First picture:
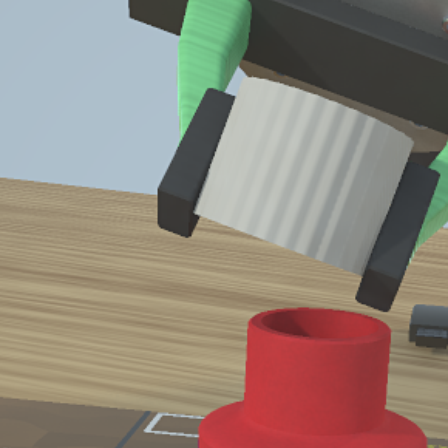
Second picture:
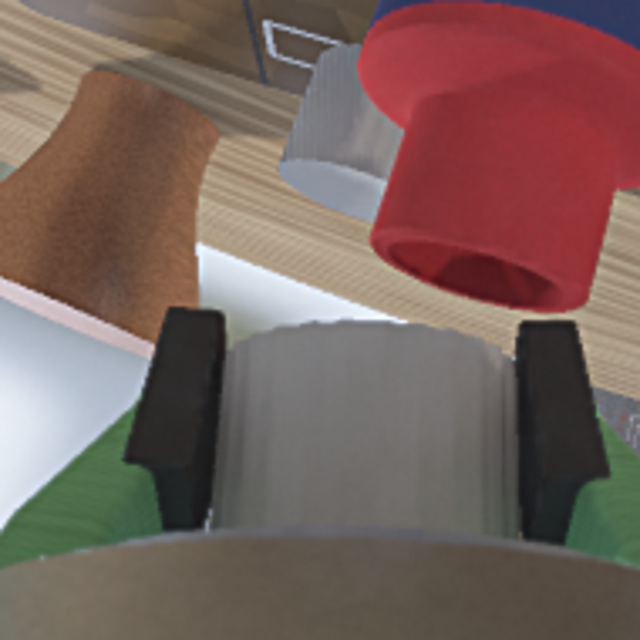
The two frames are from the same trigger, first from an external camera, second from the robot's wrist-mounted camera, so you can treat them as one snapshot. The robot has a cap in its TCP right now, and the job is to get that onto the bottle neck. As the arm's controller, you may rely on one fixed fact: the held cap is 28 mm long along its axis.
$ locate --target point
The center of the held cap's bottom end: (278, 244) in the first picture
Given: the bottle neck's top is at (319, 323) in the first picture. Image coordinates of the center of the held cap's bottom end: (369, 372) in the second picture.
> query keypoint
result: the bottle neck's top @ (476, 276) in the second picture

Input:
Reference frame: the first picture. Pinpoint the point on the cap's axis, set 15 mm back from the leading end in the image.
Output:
(305, 173)
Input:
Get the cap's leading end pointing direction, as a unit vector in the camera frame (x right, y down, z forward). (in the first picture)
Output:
[-0.35, 0.94, 0.05]
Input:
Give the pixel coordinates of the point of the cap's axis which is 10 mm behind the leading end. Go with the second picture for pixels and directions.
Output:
(367, 449)
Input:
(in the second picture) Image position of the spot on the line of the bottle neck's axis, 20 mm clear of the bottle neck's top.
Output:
(429, 427)
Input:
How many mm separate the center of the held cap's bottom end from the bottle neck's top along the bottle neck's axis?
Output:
15.5 mm
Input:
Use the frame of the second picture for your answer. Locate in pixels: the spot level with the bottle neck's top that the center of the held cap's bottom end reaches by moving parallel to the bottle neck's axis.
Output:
(407, 257)
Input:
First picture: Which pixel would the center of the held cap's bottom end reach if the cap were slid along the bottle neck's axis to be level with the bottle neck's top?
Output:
(274, 320)
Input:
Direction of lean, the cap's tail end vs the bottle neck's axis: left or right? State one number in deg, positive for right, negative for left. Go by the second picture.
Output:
+16
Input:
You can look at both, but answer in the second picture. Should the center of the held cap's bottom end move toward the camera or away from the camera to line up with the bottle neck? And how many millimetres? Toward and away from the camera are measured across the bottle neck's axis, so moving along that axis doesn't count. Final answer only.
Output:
1.0 mm toward
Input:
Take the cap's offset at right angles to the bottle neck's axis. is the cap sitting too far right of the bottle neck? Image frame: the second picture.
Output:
no
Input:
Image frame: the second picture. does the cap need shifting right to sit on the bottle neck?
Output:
yes
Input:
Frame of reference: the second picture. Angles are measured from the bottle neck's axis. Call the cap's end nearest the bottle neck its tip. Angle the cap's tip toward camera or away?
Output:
toward
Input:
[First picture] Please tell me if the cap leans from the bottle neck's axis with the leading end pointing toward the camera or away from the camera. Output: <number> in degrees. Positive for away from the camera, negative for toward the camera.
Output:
-10
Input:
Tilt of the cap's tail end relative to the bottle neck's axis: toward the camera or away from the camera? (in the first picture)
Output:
away
